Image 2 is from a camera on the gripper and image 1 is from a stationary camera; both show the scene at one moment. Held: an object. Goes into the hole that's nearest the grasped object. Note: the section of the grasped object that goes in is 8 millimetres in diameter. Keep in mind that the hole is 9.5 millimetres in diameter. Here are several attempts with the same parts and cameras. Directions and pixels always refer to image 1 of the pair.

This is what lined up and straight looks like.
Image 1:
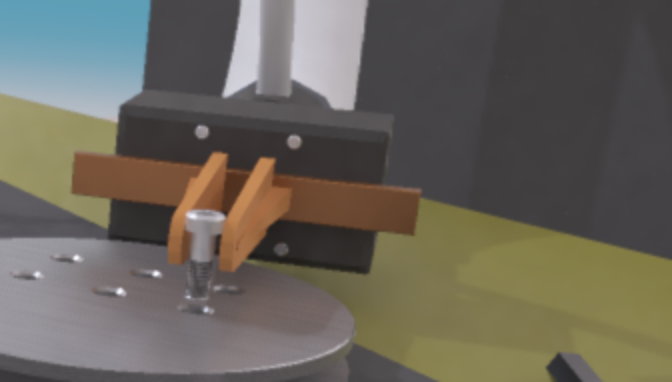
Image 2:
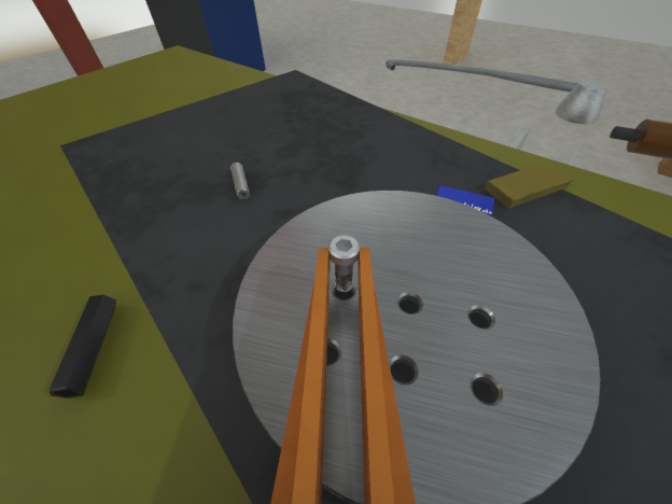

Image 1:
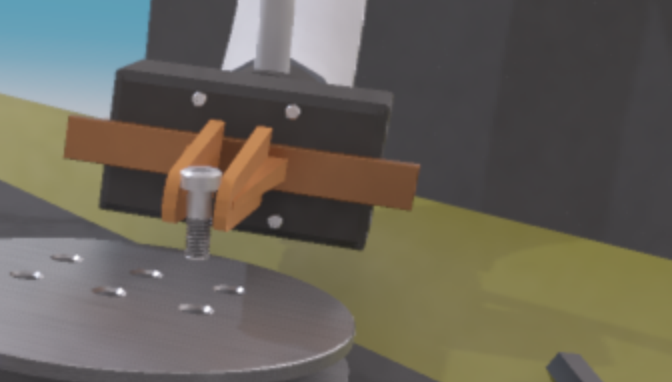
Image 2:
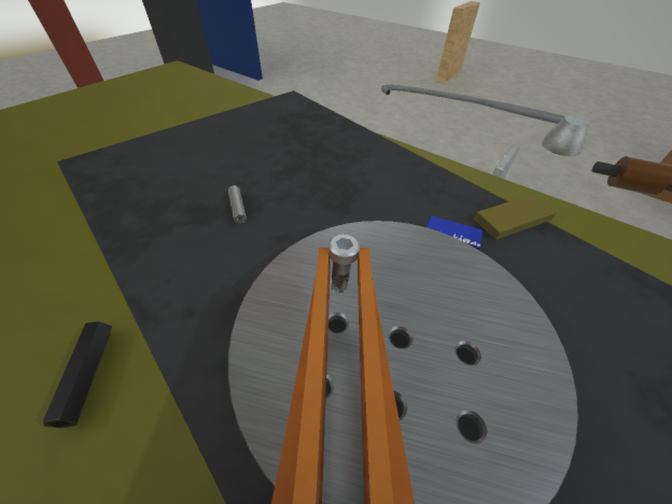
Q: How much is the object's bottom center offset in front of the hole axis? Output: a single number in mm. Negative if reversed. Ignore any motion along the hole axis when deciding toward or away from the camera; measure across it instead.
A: 8
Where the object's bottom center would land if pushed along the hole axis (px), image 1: (190, 315)

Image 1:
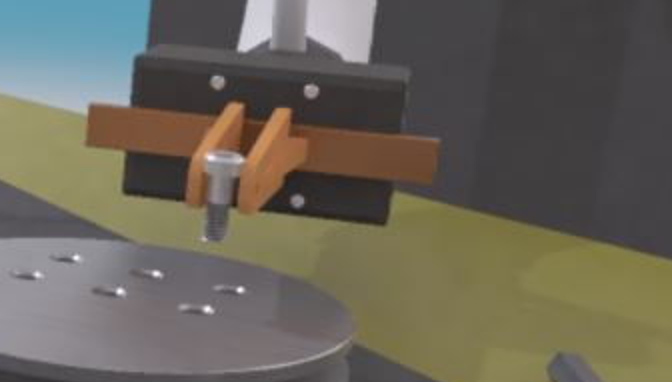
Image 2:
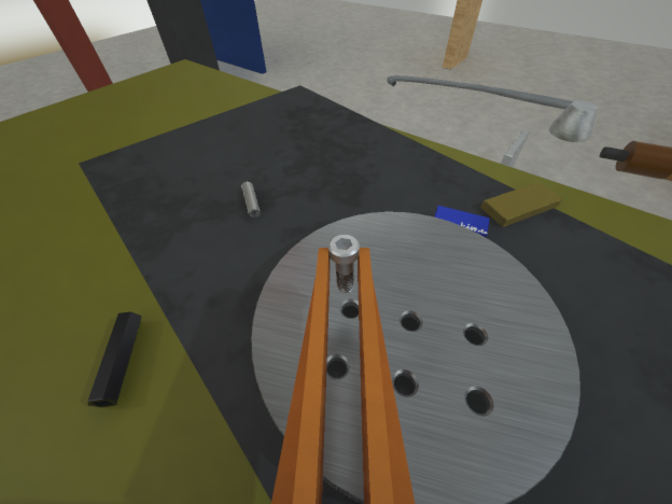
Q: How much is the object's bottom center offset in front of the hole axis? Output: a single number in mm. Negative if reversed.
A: -1
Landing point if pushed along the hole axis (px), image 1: (205, 309)

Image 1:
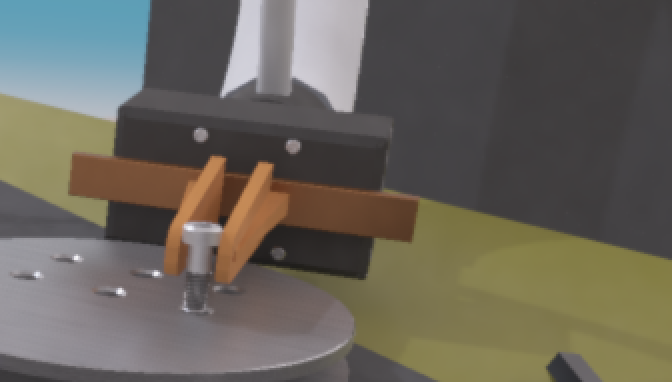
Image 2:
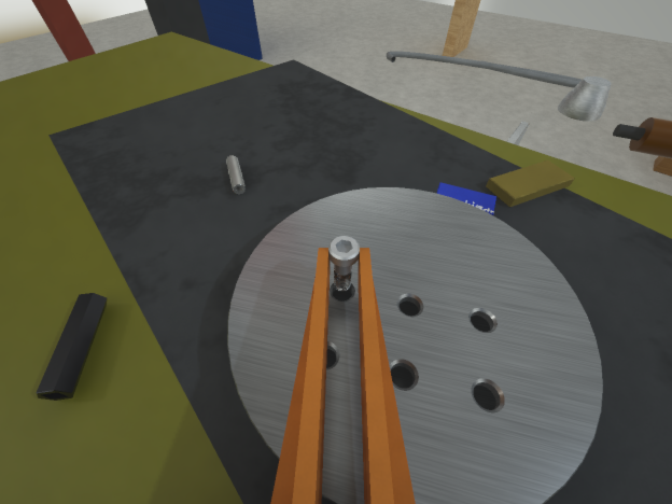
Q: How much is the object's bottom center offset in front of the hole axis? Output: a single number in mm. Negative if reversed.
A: 3
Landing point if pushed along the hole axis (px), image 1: (194, 312)
